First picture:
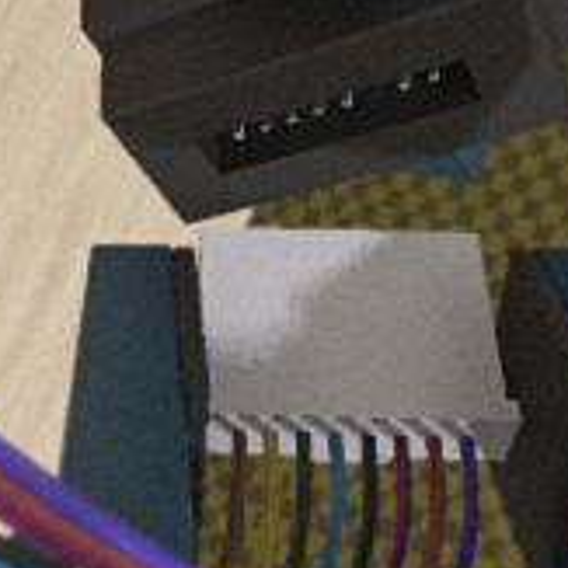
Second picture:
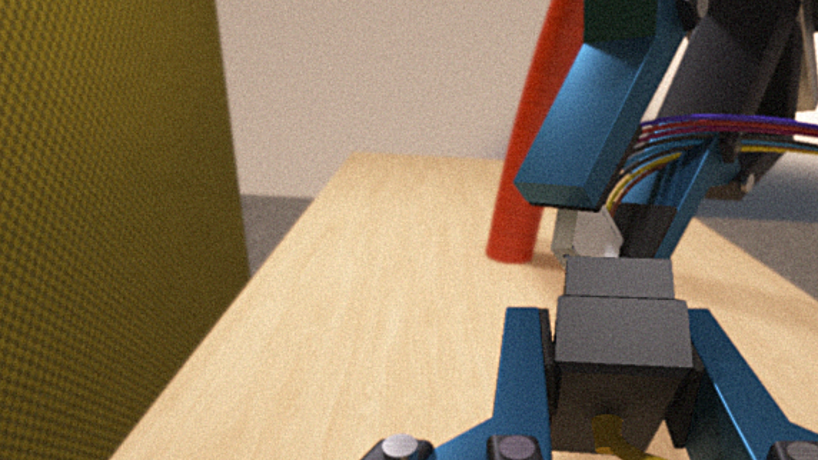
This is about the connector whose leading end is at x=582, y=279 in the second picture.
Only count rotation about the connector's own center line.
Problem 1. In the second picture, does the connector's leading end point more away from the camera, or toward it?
toward
